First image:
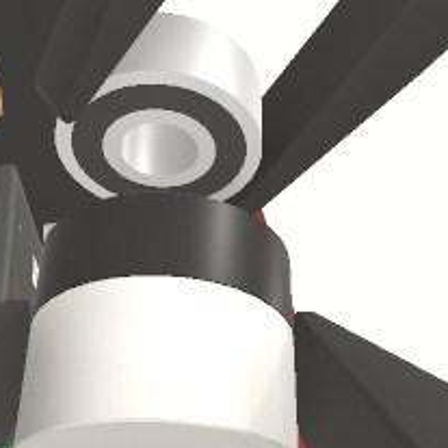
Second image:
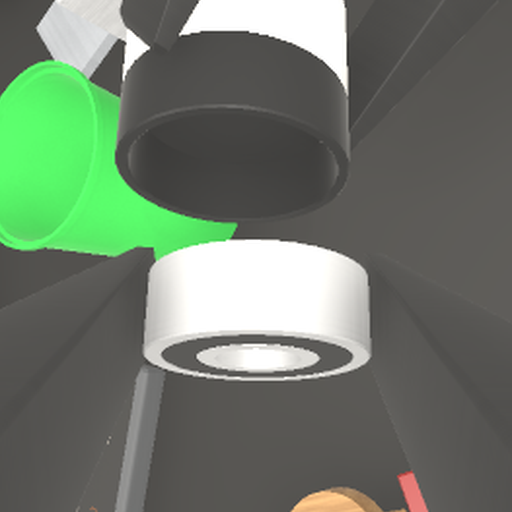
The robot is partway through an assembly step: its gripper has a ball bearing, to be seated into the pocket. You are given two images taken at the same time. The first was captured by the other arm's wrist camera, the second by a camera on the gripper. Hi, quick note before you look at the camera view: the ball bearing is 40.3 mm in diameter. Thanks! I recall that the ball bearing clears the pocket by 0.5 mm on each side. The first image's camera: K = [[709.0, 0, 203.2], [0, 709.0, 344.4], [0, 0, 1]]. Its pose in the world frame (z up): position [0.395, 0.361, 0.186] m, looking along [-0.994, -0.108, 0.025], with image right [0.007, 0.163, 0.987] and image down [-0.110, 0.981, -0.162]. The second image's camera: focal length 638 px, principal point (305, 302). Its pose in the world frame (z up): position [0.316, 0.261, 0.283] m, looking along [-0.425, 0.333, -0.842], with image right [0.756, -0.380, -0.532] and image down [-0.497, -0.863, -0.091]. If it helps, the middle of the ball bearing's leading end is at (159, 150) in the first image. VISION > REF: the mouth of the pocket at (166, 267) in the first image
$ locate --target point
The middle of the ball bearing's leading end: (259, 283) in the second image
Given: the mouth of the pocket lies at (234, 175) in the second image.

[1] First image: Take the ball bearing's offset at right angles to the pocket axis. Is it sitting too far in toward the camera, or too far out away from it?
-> Too far in toward the camera
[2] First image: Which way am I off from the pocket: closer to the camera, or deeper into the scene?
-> Closer to the camera.
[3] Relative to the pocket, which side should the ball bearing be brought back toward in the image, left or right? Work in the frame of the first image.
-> Right
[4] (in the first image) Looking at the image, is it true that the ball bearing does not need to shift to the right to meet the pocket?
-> No
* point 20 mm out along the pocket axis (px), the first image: (170, 183)
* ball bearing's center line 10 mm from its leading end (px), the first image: (161, 112)
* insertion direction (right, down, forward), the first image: [-0.02, 0.90, -0.44]
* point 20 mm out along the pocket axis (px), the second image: (231, 268)
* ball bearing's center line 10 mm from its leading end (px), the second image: (258, 334)
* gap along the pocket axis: 23.6 mm
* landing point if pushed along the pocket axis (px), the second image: (262, 172)
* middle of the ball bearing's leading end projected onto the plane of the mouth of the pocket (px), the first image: (153, 252)
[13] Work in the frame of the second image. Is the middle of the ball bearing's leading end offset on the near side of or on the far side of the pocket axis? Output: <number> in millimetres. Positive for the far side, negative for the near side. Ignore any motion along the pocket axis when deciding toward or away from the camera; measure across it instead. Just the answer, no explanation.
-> -1.9
